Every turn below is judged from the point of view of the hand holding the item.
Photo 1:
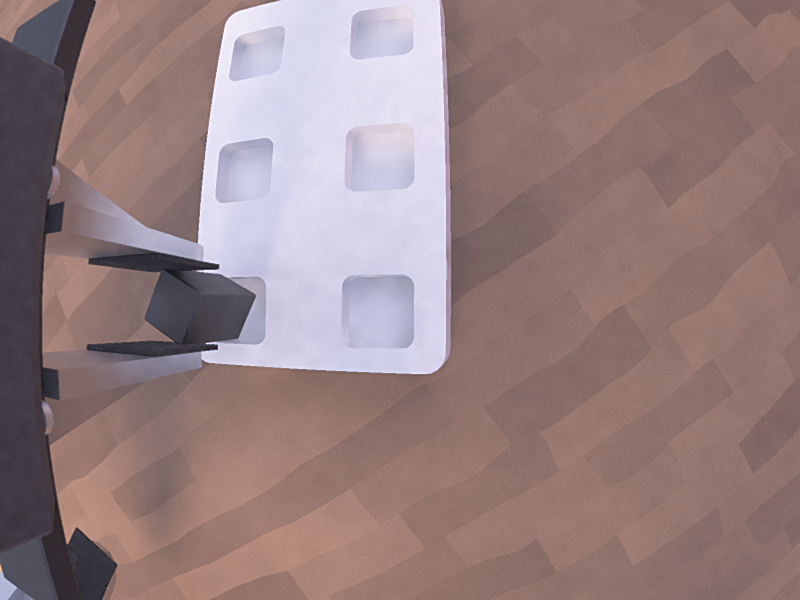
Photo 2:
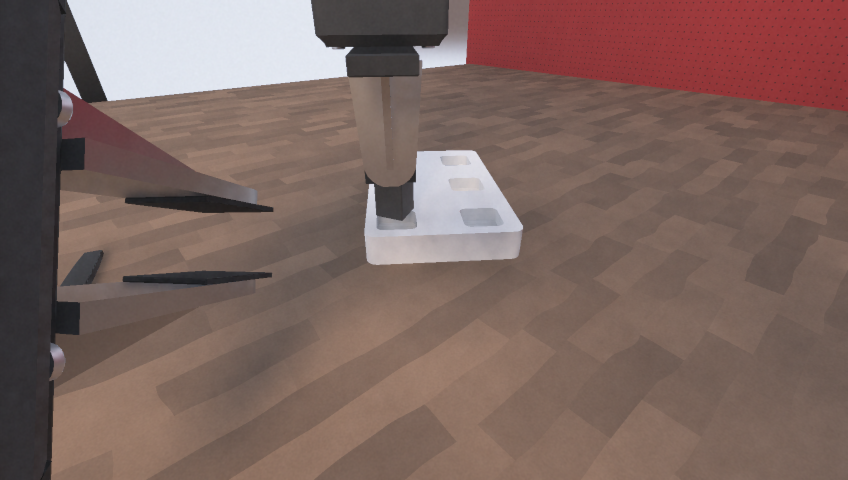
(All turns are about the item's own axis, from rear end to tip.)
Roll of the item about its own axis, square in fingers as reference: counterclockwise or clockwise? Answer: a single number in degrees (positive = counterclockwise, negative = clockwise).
-26

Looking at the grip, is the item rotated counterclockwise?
no

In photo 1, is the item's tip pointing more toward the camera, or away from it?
away
